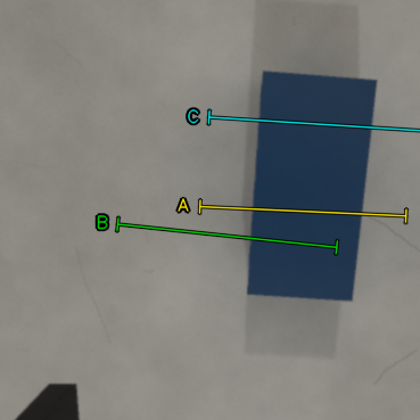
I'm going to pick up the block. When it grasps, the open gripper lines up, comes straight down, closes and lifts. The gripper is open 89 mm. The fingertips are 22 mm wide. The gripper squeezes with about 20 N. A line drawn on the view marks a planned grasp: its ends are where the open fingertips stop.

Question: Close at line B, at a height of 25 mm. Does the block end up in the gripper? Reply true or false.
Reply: false
